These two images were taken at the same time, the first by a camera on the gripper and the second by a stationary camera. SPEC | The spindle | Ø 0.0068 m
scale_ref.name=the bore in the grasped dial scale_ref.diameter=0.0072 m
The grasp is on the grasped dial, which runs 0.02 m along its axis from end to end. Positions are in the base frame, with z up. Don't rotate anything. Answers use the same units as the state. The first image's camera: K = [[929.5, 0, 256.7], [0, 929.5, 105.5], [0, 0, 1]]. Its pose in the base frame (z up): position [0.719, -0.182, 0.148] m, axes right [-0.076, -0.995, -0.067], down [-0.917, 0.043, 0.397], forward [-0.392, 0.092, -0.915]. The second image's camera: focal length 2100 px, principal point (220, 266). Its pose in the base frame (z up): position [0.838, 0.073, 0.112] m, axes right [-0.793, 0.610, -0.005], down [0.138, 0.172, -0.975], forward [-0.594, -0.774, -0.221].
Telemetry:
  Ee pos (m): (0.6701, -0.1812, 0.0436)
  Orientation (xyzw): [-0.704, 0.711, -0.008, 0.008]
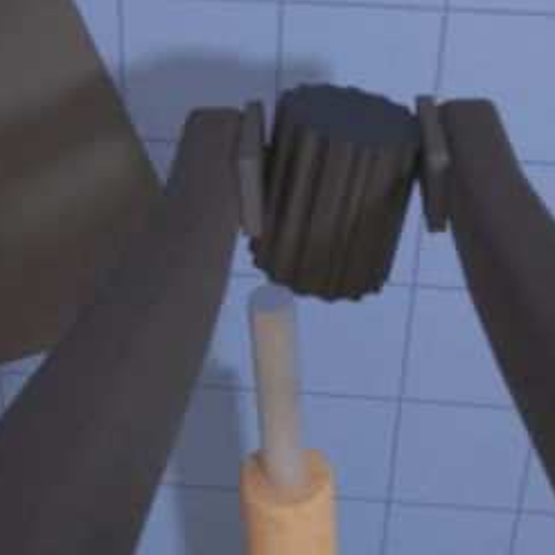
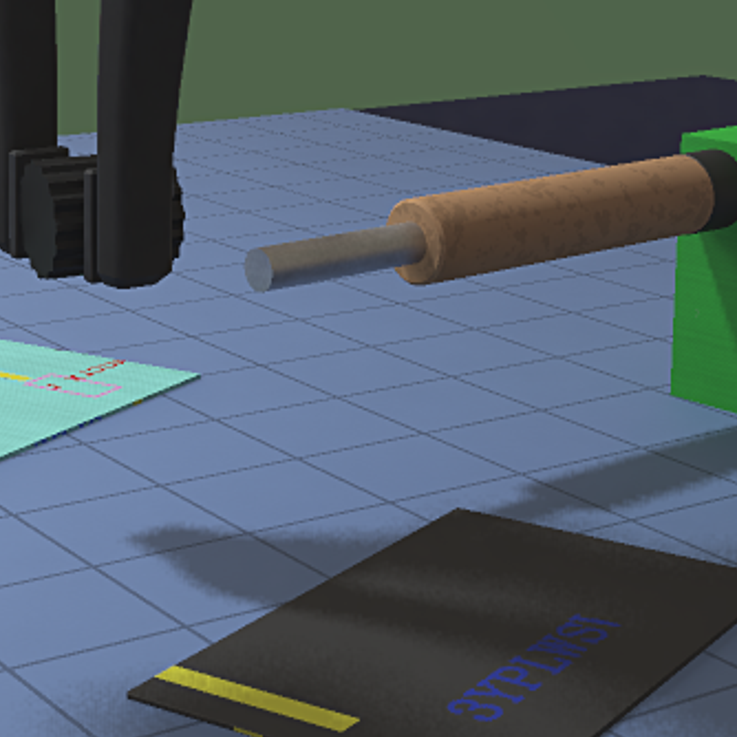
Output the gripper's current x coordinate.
0.6701 m

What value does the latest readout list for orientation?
[-0.704, 0.711, -0.008, 0.008]
